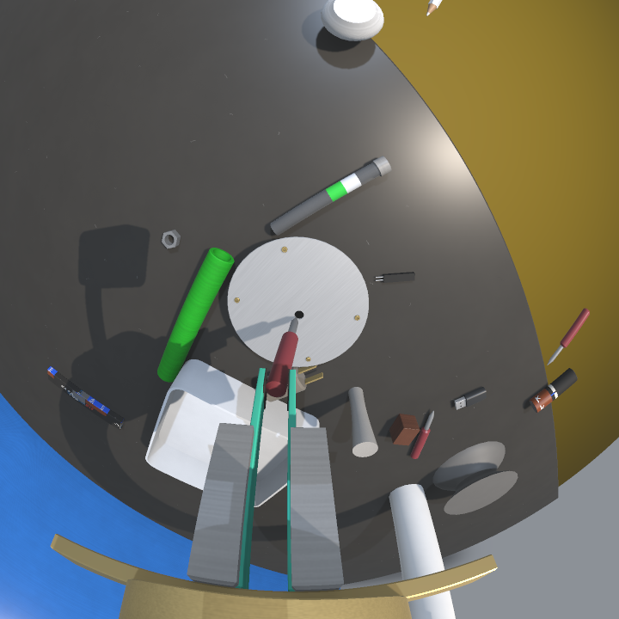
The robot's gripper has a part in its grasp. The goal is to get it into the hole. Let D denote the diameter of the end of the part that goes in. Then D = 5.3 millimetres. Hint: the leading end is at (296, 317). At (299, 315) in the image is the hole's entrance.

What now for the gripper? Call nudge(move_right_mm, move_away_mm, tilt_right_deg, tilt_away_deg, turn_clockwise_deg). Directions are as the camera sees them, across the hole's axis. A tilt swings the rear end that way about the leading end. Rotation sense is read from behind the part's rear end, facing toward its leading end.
nudge(1.9, -1.3, 4, 0, 0)
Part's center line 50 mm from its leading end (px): (285, 355)
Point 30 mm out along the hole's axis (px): (296, 335)
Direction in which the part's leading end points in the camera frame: [0.06, -0.40, 0.91]
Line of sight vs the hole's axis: 26.3 deg
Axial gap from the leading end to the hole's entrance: 2.0 mm
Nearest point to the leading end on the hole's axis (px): (299, 316)
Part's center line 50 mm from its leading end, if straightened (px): (291, 356)
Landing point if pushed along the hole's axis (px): (296, 316)
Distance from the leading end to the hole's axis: 2.3 mm
